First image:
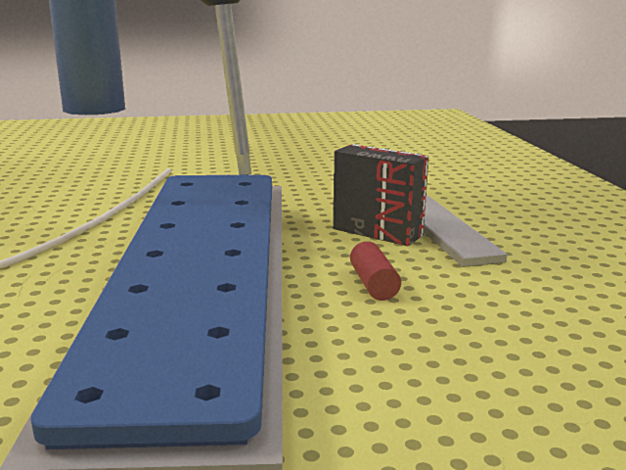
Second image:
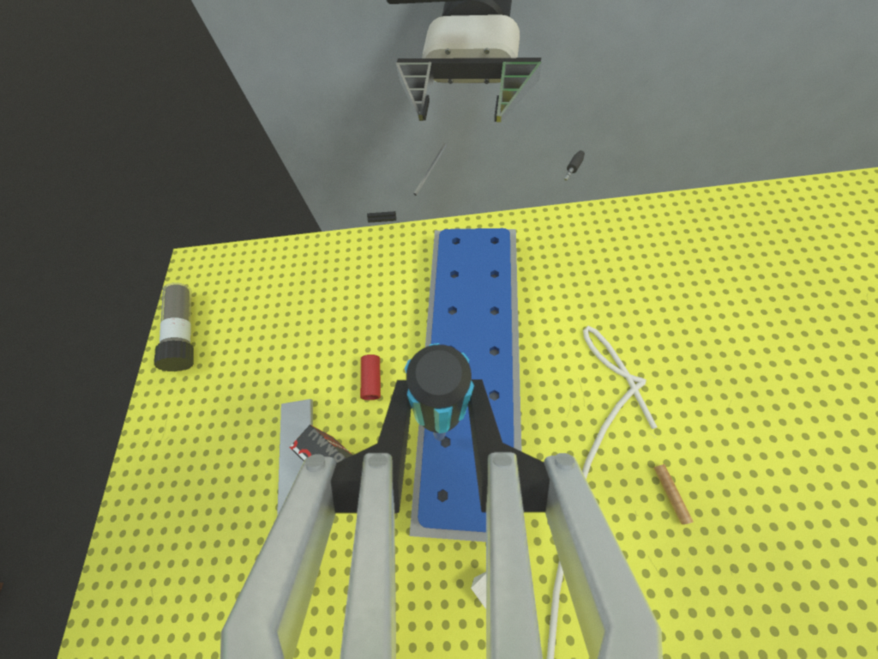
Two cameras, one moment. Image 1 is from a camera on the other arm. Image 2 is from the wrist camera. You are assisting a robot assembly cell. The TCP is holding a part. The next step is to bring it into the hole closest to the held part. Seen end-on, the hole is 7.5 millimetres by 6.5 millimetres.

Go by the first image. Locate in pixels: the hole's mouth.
x=241, y=202
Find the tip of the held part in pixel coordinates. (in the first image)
x=245, y=173
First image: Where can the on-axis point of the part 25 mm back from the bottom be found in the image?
x=238, y=120
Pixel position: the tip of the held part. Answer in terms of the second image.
x=439, y=435
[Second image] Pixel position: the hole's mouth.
x=445, y=441
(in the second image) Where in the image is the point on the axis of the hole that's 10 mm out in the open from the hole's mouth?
x=444, y=439
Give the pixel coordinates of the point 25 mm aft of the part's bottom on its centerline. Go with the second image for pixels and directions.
x=439, y=428
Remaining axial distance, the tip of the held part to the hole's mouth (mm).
14.7 mm
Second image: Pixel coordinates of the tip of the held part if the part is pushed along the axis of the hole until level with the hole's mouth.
x=441, y=439
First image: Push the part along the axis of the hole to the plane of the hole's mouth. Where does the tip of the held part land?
x=246, y=203
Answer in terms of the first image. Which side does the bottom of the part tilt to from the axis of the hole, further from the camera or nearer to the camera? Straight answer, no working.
Nearer
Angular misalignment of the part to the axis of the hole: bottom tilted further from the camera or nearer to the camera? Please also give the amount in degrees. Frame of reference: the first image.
Nearer, 3°
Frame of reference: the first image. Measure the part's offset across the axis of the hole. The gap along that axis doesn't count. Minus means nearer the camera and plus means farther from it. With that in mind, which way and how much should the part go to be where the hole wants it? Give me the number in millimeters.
+1.5 mm
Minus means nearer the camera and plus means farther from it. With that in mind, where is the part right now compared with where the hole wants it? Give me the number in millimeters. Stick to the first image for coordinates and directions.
-1.5 mm
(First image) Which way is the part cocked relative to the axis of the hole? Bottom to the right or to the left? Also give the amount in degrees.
Right, 6°
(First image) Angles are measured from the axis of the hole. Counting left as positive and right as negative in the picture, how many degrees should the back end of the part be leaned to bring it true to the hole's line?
-6°
